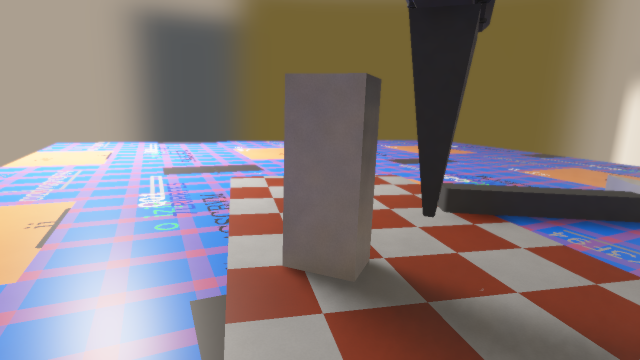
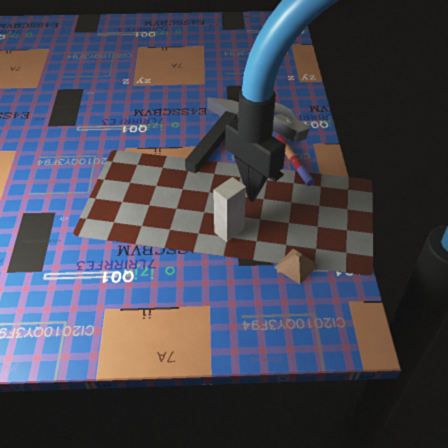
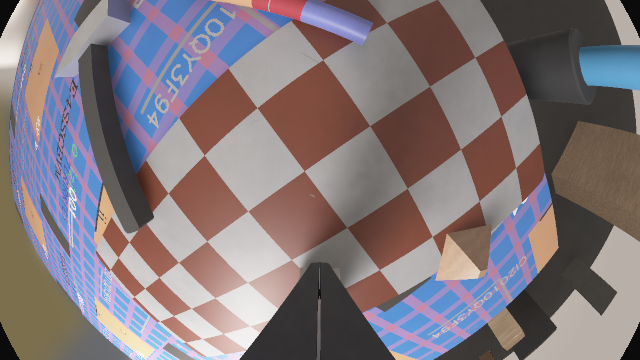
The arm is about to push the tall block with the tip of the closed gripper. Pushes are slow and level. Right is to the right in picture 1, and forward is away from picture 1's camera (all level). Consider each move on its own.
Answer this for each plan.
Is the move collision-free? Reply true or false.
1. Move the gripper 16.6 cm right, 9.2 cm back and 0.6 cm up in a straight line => true
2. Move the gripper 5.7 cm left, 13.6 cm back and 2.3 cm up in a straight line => true
